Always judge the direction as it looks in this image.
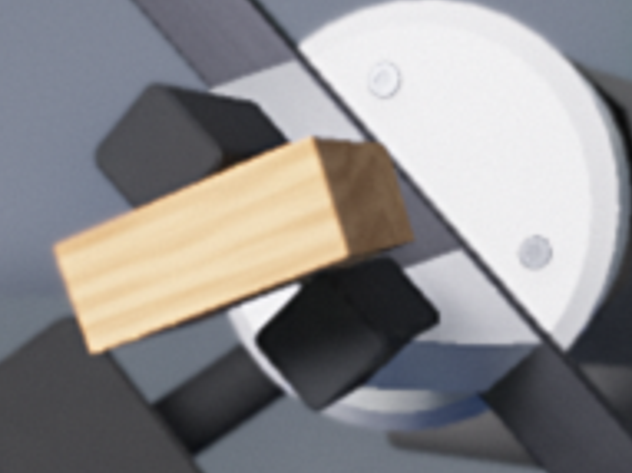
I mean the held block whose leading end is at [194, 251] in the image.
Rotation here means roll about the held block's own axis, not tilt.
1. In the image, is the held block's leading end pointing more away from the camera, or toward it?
toward
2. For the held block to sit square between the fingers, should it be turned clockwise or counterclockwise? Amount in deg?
24° counterclockwise
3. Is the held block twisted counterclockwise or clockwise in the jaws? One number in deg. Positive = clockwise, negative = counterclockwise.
24
